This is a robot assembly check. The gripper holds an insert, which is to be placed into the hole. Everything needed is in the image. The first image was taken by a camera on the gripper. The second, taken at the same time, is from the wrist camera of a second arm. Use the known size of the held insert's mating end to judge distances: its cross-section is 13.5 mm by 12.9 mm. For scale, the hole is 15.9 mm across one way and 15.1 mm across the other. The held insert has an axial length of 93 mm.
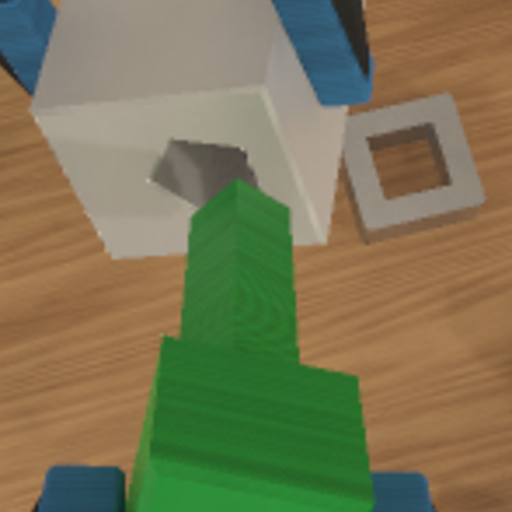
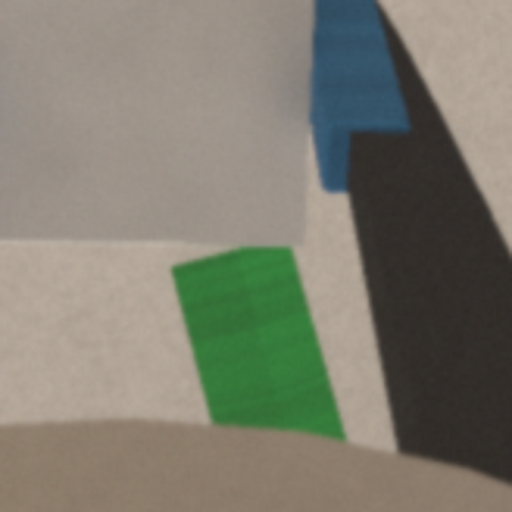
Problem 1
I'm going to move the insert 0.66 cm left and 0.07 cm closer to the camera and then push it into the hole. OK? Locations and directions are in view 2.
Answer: Not yet. Tilt the insert's tail end 17 degrees left and 29 degrees farther from the camera, pivoting on its tip. Twist it 27 degrees counterclockwise, as seen from its tail end. Then make that move, and guide it straight in.
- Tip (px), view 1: (241, 227)
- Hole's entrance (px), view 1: (205, 178)
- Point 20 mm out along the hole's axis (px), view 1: (181, 292)
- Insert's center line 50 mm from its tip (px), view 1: (239, 380)
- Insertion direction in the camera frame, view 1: [0.18, -0.83, 0.54]
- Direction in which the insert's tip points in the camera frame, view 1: [0.06, -0.41, 0.91]
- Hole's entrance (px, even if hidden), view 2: (166, 175)
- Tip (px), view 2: (226, 251)
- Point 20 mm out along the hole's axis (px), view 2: (164, 339)
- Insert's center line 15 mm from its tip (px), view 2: (264, 390)
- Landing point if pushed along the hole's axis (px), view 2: (228, 174)
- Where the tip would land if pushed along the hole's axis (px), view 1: (251, 175)

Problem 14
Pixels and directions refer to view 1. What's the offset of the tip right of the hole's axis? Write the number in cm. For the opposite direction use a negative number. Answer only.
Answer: 0.62
